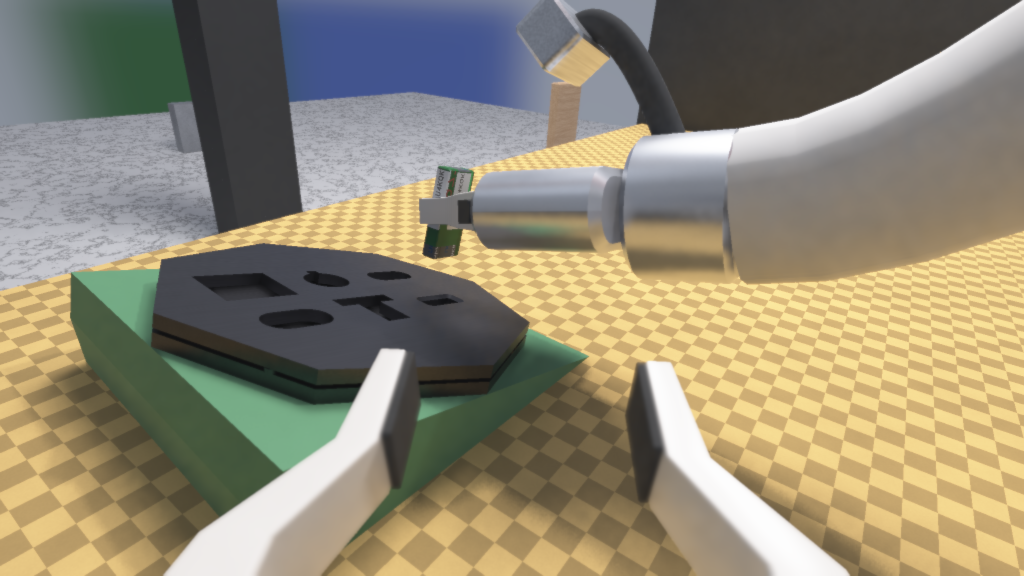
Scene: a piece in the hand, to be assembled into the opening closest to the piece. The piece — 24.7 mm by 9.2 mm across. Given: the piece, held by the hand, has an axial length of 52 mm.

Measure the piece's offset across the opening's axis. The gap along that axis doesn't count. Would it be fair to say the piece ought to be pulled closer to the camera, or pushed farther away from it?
pulled
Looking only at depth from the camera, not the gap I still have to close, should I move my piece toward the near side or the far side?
Toward the near side.
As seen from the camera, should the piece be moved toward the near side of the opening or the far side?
near
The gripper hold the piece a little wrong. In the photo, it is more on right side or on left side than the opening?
Left side
